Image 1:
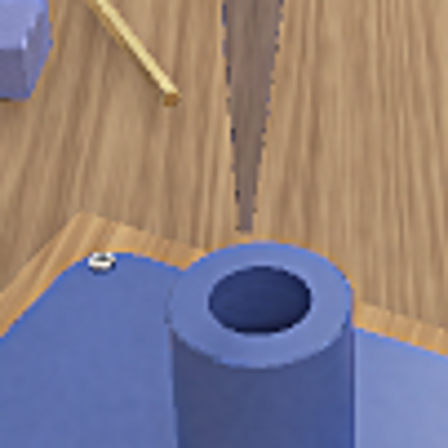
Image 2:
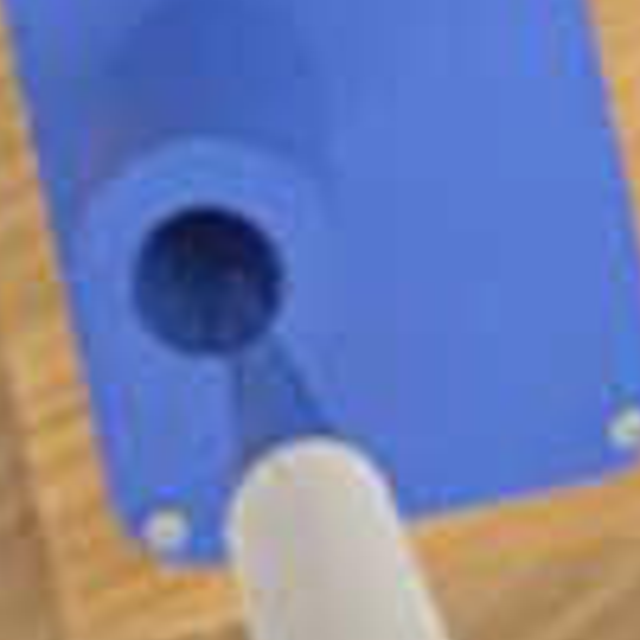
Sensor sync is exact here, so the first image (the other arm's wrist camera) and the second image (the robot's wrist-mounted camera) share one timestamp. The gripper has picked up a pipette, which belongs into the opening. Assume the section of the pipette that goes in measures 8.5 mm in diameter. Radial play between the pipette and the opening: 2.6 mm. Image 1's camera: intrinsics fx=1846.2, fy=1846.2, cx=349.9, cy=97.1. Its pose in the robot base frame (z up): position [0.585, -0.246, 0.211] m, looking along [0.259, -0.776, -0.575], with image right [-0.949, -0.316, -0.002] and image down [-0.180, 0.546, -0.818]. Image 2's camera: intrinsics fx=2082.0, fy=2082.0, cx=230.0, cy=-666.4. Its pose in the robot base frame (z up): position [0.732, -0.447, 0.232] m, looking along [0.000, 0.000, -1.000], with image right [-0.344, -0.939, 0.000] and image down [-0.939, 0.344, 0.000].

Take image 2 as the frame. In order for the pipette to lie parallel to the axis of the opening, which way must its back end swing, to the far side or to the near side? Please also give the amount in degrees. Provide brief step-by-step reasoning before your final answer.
Tip at (229, 280)
30 mm back along its center line: (288, 459)
If it were straight, that would be at (229, 477)
The difference has a component of 16.9 px to the near side
At about 14.47 px/mm, that's 16.9 / 14.47 = 1.2 mm
Its back end leans asin(1.2 / 30) = 2° that way, so its tip points to the far side
So: far side, 2°
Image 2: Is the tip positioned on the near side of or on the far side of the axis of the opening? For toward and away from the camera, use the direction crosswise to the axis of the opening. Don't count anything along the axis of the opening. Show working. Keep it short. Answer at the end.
Image 2: tip at (229, 280), opening at (207, 282)
Image 1: tip at (244, 230), opening at (260, 300)
Let g be the gap along the axis, d the offset away from image 2's camera, and s the offset to the right in image 2
s ≈ 1.9 mm
In image 2 it looks -0.2 mm out along the axis: 0.41 g + 0.91 d - 0.01 s = -0.2
In image 1 it looks 9.1 mm out along the axis: 0.75 g - 0.45 d + 0.48 s = 9.1
Solving: g = 8.5 mm, d = -4.0 mm
So: near side
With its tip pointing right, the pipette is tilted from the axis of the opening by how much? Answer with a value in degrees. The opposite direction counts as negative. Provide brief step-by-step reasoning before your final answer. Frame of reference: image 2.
Tip at (229, 280)
30 mm back along its center line: (288, 459)
If it were straight, that would be at (229, 477)
The difference has a component of 58.7 px right
At about 14.47 px/mm, that's 58.7 / 14.47 = 4.1 mm
Its back end leans asin(4.1 / 30) = 8° that way, so its tip points left
So: -8
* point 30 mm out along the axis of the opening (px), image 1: (252, 114)
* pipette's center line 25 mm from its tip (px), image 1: (250, 59)
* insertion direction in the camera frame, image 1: [0.00, 0.82, 0.57]
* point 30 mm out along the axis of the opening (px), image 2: (202, 469)
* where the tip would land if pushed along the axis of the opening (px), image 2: (229, 236)
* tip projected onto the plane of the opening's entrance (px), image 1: (246, 279)
